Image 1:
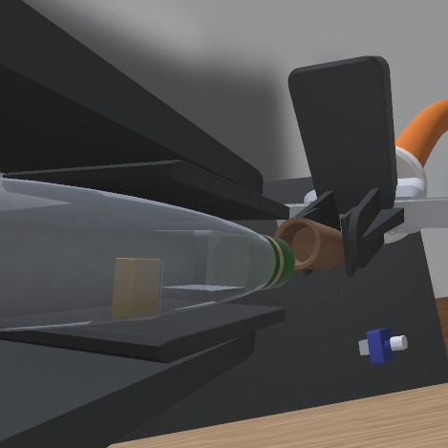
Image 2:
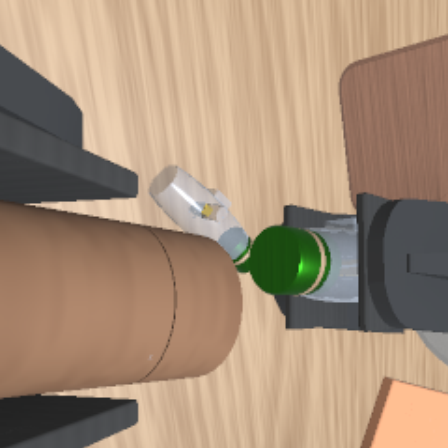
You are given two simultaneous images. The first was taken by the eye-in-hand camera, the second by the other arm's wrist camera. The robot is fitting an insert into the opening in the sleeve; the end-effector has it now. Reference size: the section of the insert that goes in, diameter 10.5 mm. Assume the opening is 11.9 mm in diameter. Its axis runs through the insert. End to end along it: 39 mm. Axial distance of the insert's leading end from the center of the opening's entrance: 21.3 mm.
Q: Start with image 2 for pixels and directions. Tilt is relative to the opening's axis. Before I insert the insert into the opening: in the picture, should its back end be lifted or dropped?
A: Dropped
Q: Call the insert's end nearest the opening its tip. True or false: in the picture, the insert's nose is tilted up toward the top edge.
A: False
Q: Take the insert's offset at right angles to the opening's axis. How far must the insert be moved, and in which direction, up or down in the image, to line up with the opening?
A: 6.7 mm down
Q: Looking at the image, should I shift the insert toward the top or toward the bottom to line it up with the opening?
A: Shift it toward the bottom of the image.
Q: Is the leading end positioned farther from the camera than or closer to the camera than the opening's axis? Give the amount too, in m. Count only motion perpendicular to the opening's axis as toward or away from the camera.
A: 0.0067 m farther
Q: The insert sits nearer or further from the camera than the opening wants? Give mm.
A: Further, 6.7 mm.
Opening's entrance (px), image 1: (296, 243)
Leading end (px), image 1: (272, 262)
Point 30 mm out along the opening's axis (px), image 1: (210, 228)
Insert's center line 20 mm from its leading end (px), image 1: (187, 260)
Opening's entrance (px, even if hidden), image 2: (190, 305)
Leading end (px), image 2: (273, 259)
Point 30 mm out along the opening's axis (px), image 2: (338, 310)
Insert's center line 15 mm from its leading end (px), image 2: (329, 264)
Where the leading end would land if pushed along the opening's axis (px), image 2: (157, 242)
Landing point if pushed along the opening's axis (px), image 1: (318, 264)
